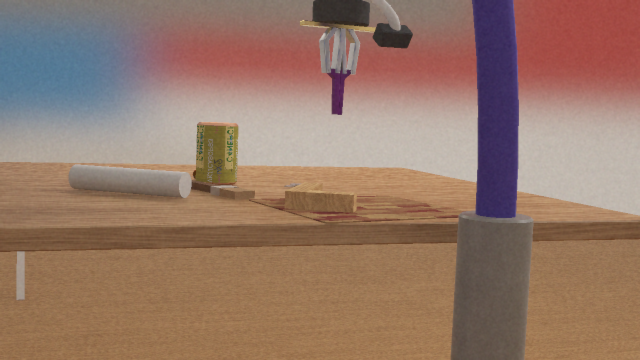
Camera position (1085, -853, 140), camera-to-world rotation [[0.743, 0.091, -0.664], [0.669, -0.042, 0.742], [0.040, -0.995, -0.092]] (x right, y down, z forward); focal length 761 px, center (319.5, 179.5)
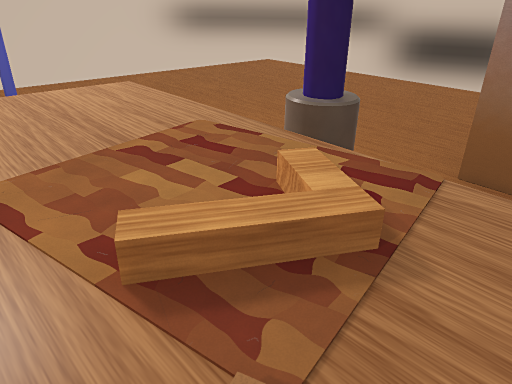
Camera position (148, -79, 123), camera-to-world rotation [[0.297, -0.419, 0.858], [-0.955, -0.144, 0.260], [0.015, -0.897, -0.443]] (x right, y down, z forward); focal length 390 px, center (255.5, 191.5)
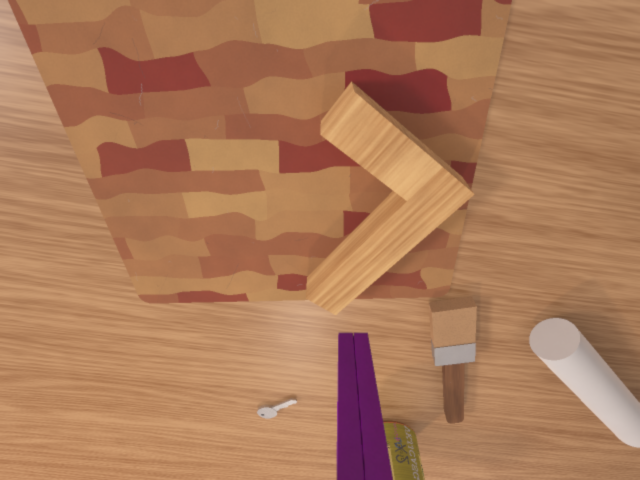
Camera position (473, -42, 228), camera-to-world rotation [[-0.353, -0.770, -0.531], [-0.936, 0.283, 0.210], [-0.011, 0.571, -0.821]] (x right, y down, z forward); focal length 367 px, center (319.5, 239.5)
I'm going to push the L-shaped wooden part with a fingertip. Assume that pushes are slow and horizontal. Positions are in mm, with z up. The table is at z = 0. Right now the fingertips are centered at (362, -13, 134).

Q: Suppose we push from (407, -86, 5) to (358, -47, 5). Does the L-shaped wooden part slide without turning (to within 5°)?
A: Yes
